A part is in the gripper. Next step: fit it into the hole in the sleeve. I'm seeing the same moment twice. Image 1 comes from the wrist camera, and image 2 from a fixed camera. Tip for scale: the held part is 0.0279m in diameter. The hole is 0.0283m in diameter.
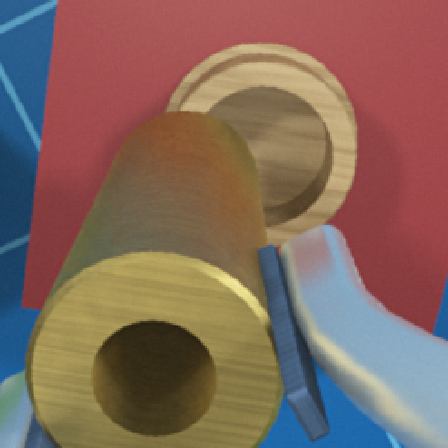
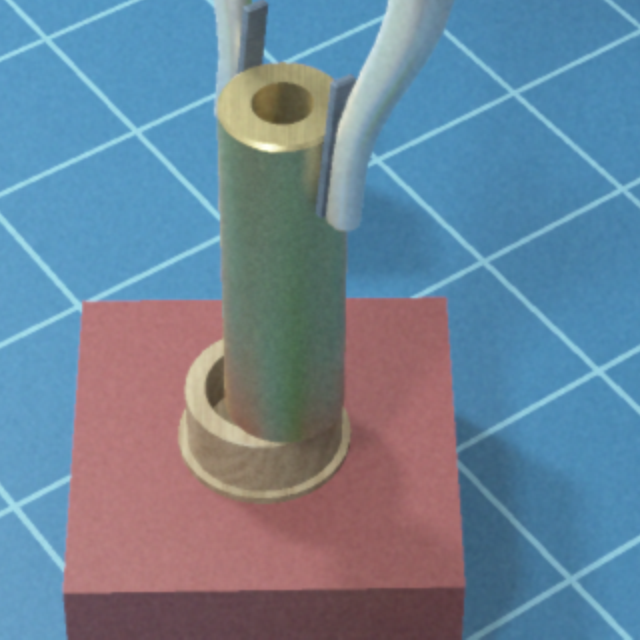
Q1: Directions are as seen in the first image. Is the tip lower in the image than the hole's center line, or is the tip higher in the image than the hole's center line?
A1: Lower
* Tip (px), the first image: [184, 184]
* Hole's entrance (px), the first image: [261, 158]
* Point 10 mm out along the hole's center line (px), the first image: [263, 168]
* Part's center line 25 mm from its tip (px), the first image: [179, 218]
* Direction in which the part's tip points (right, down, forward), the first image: [0.05, -0.30, 0.95]
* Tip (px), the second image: [284, 397]
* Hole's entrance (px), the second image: [264, 386]
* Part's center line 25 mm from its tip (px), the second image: [284, 323]
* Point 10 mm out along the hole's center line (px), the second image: [263, 357]
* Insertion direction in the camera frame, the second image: [-0.03, 0.75, 0.66]
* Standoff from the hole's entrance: 11.7 mm
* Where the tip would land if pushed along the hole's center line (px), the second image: [285, 430]
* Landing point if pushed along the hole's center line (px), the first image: [186, 171]
